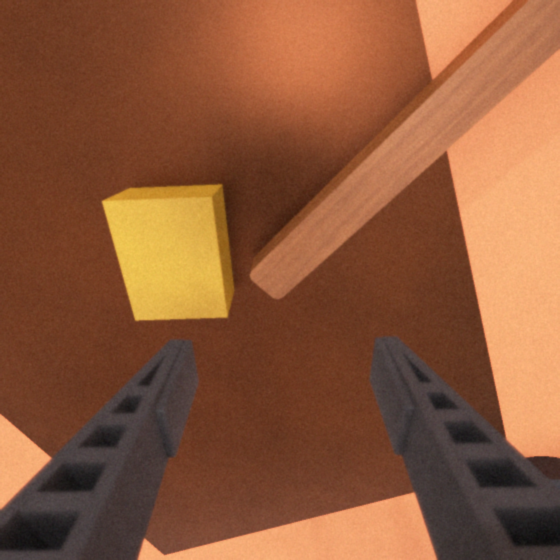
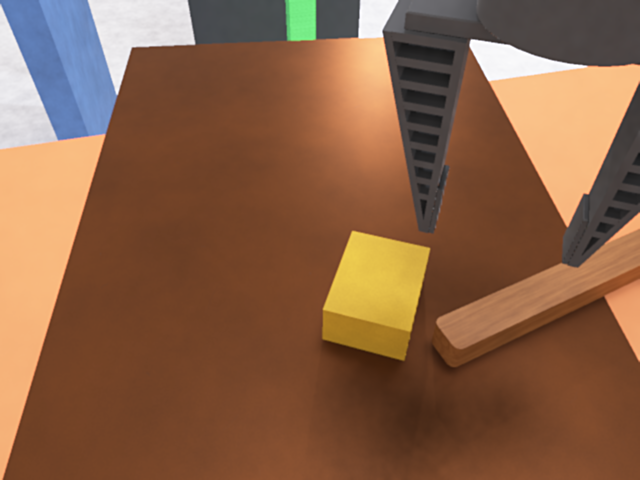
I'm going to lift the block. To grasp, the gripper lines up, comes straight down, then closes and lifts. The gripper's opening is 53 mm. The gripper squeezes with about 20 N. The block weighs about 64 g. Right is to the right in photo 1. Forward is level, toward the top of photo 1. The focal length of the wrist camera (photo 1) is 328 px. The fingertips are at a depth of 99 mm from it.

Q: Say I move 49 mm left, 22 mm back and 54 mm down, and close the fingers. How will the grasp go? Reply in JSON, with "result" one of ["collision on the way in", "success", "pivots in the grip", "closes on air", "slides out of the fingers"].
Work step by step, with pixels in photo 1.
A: Open fingertips: (125, 322) and (235, 320)
Their height above the table: 30 mm
Way in: clear.
Between the pads: nothing. They close 2 mm short of it.
Answer: {"result": "closes on air"}
